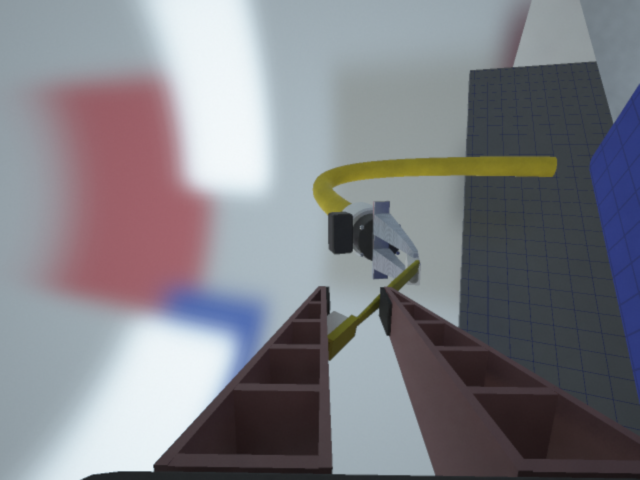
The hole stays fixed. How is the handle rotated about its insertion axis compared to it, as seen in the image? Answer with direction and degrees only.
clockwise 10.1 degrees

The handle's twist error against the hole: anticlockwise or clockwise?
The twist error is clockwise.

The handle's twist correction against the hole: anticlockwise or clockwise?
The twist correction is anticlockwise.

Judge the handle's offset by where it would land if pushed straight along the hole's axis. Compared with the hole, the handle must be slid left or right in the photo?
Left

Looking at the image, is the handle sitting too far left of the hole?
No

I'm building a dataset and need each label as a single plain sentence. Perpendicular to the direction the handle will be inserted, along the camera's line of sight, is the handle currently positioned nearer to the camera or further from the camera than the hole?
It is positioned nearer to the camera.

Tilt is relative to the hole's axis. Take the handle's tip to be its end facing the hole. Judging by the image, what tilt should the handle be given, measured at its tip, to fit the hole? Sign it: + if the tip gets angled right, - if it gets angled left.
-19.9°

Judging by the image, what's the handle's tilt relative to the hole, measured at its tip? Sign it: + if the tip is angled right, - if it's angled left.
19.9°

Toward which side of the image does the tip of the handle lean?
Right

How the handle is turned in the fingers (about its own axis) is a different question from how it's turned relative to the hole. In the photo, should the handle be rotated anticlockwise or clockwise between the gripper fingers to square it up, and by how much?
It should be rotated 7.7° anticlockwise between the fingers.
